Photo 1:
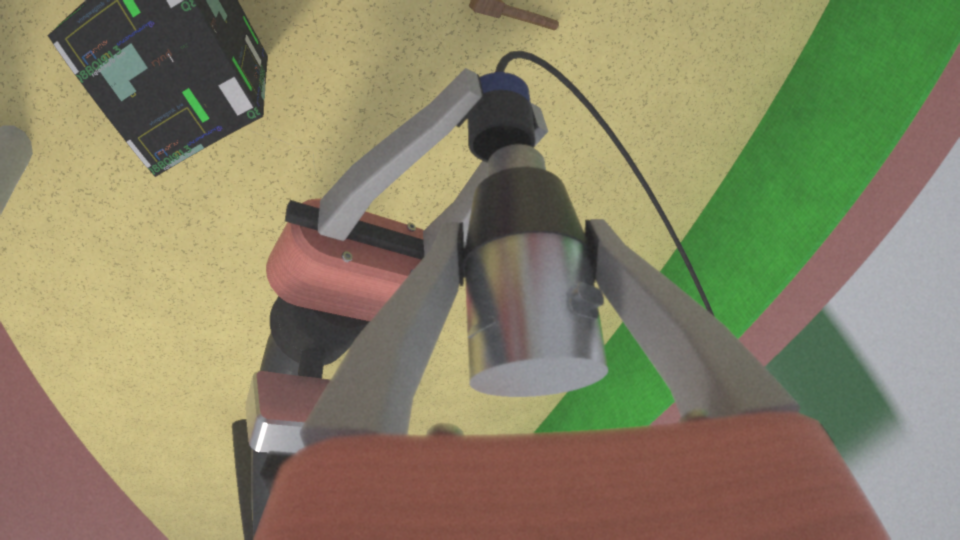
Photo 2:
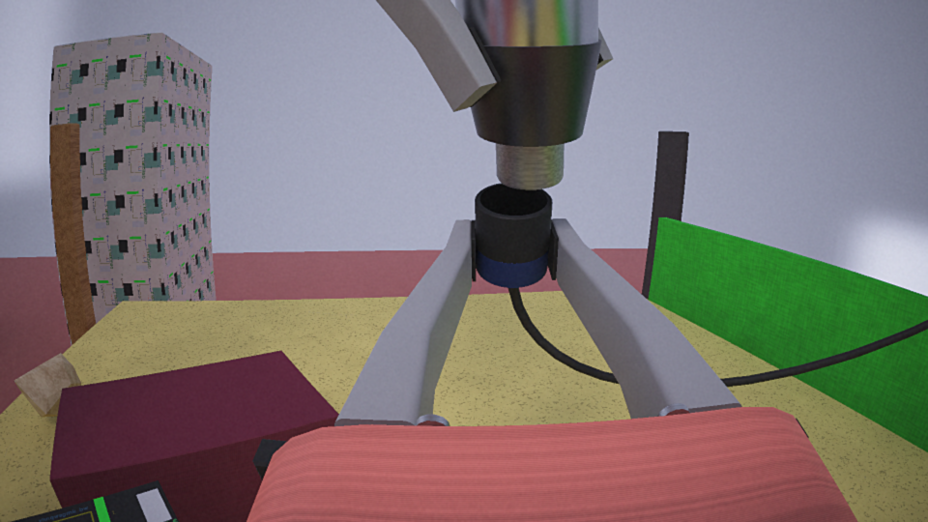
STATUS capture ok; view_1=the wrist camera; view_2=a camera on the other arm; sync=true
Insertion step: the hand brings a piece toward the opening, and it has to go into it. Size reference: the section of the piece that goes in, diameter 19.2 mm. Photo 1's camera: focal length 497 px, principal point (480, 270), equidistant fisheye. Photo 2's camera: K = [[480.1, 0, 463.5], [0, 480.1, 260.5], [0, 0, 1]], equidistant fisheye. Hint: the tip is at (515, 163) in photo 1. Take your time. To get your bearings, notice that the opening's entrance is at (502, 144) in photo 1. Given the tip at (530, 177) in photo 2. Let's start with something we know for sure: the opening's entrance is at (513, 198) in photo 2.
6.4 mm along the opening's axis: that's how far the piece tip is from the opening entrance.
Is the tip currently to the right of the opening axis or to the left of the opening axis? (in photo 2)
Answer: right

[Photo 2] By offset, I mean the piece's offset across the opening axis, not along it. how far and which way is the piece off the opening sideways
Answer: 4.5 mm right

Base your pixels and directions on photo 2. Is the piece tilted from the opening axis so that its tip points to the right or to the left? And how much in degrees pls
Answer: right, 2 degrees

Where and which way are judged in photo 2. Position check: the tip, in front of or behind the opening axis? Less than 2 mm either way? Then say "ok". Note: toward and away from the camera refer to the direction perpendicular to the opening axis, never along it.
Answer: ok

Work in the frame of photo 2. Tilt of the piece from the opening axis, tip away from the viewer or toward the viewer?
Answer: toward
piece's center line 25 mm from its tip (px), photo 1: (523, 225)
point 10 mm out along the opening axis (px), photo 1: (503, 168)
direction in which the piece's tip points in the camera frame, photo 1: [-0.05, -0.88, 0.48]
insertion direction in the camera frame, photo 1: [-0.03, -0.91, 0.41]
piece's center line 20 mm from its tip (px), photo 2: (529, 109)
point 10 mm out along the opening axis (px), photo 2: (514, 167)
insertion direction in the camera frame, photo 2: [0.03, 0.81, 0.58]
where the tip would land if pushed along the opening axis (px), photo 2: (529, 196)
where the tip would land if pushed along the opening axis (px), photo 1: (514, 148)
